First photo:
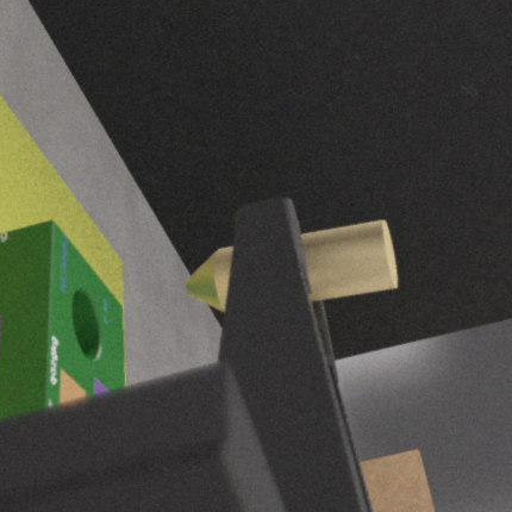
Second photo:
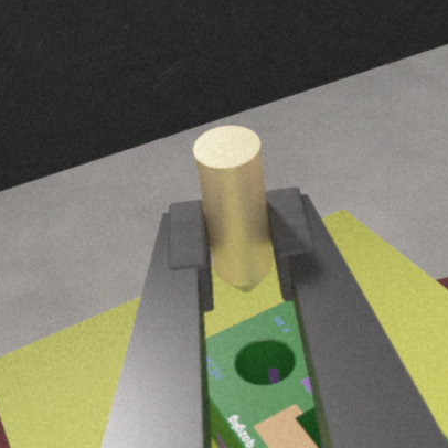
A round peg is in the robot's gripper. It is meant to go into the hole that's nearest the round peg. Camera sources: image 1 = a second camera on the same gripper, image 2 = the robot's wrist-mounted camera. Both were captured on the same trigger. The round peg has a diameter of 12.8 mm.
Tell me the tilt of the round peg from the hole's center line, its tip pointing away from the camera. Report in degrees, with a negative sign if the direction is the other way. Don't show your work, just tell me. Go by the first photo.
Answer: +7
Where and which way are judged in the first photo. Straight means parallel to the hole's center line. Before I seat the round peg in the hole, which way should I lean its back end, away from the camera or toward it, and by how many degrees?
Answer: Away from the camera, by 7 degrees.
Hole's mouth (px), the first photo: [87, 324]
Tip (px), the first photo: [188, 287]
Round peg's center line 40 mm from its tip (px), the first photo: [389, 253]
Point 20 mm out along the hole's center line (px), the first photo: [183, 300]
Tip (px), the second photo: [246, 287]
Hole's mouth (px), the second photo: [265, 361]
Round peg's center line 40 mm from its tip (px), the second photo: [226, 146]
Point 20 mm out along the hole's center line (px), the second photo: [256, 295]
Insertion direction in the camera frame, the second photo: [0.11, 0.87, 0.48]
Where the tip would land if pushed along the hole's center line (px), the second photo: [256, 358]
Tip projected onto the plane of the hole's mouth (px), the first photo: [84, 313]
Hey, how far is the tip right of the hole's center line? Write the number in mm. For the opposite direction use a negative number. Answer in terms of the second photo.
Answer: -2.0
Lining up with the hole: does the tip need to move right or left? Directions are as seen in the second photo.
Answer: Right
